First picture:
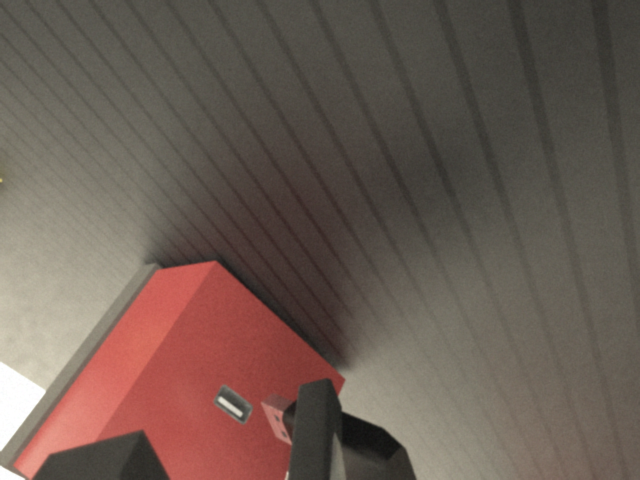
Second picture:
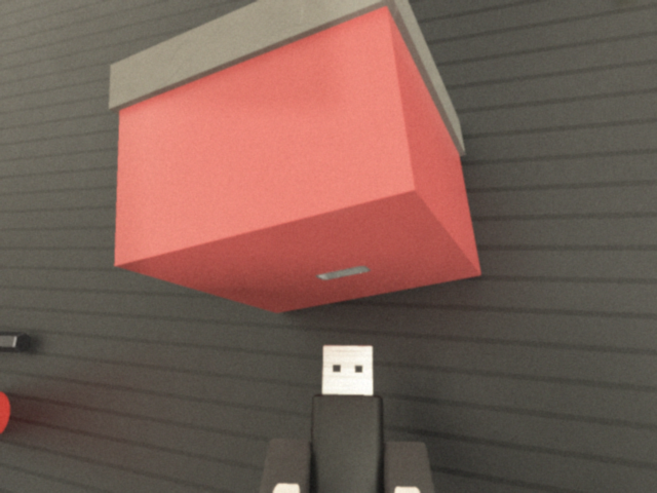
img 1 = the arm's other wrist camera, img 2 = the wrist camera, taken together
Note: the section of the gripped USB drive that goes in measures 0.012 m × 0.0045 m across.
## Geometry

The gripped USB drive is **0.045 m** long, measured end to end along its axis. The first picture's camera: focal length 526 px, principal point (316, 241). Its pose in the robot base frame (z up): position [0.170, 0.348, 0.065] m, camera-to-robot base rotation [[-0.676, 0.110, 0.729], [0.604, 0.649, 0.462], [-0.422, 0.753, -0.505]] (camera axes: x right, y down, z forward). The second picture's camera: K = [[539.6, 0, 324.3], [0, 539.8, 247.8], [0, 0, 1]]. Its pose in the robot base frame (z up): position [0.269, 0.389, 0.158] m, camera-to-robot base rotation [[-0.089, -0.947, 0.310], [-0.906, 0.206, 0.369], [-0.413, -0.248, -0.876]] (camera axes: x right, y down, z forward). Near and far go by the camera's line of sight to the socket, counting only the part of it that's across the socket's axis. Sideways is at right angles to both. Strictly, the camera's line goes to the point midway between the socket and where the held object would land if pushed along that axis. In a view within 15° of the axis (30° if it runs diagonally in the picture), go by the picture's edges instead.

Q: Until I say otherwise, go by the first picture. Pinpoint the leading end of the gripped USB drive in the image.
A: (274, 414)
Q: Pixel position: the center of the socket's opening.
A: (233, 404)
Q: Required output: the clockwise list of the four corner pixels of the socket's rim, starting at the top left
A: (223, 385), (252, 407), (243, 423), (214, 401)
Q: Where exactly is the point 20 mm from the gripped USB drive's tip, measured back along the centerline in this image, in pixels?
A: (322, 438)
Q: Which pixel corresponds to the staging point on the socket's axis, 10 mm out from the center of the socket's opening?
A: (253, 408)
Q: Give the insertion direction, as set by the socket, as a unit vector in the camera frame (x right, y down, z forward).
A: [-0.68, 0.11, 0.73]
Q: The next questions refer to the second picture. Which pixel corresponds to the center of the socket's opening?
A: (343, 273)
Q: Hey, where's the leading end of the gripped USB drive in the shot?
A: (347, 347)
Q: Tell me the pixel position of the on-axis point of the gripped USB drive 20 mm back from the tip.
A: (347, 432)
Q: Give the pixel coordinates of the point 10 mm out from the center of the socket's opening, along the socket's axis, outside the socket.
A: (346, 311)
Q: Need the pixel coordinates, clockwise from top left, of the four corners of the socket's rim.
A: (316, 275), (362, 266), (369, 270), (325, 279)
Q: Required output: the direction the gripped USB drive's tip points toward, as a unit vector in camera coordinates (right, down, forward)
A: [0.03, -0.91, 0.40]
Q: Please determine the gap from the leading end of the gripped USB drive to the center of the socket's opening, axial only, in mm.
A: 19.1
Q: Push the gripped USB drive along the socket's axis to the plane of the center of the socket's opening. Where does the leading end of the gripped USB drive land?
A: (340, 273)
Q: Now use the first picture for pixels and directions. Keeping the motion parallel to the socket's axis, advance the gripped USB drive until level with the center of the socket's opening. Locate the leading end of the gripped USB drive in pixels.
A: (234, 406)
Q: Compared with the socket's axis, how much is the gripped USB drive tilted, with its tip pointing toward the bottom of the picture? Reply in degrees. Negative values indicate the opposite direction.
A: -9
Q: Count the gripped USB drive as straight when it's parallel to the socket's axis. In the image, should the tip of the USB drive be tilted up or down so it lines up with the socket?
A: down
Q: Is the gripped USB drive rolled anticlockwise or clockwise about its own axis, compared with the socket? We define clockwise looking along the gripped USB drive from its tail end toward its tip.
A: Clockwise
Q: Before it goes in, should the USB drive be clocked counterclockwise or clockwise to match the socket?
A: counterclockwise
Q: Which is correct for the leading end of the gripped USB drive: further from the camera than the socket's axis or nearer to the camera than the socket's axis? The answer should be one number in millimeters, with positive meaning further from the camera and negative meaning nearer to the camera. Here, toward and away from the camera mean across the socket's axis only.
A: 0.5
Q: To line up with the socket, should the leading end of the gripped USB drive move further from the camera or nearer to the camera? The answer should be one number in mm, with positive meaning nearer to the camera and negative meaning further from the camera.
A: 0.5
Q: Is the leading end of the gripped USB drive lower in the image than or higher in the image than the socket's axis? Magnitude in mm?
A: 0.4 mm lower
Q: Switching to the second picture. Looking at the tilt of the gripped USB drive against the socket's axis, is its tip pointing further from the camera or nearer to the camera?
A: Further
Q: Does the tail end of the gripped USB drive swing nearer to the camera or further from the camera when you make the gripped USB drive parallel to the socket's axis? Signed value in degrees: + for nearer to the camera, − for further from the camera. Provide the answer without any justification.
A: -6
